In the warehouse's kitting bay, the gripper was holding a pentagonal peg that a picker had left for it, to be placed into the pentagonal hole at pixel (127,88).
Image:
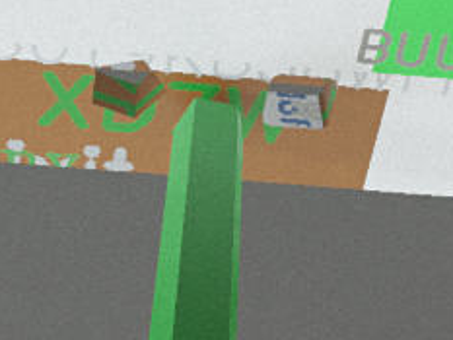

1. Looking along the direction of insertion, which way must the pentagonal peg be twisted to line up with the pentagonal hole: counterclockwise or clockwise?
counterclockwise
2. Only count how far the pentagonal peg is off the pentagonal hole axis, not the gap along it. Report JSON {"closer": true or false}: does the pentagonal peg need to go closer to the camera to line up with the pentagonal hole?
{"closer": true}
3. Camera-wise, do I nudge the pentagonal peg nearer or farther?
nearer
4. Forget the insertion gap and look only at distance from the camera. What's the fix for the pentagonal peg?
Move it toward the camera.
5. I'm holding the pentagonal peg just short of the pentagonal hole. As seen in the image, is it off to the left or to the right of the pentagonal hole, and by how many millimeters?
To the right, 10 mm
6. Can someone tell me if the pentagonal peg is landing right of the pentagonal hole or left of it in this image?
It's landing right of it.
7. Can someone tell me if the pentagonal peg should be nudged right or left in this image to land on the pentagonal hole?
It should be nudged left.
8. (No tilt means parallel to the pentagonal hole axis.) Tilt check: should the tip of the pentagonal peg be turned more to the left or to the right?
left
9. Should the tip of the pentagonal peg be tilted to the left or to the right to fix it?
The tip should be tilted to the left.
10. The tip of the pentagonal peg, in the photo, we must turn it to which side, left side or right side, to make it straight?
left
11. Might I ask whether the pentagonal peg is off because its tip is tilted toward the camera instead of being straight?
No
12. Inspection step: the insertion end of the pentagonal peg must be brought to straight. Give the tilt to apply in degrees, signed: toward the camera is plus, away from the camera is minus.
5°
